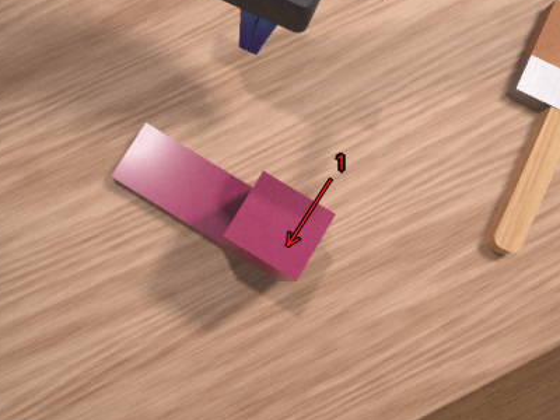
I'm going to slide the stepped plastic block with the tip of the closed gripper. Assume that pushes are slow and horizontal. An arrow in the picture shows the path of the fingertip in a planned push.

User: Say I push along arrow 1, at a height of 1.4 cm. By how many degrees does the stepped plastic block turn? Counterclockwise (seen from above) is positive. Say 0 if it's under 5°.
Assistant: -18

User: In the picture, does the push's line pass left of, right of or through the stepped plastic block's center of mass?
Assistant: Right of it

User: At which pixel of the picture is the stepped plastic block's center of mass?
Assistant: (251, 219)

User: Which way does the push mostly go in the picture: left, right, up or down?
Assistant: down
